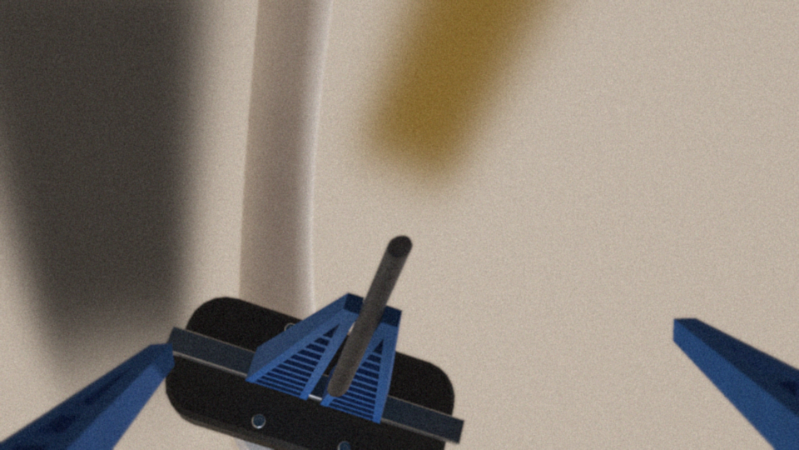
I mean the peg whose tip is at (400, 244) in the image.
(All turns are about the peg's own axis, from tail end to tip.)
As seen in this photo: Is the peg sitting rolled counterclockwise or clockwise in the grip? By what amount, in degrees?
clockwise, 18 degrees

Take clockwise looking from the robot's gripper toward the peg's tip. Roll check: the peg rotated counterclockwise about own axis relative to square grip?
yes

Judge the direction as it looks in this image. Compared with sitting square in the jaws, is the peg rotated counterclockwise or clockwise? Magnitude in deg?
clockwise, 18 degrees

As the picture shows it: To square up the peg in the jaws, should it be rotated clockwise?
no
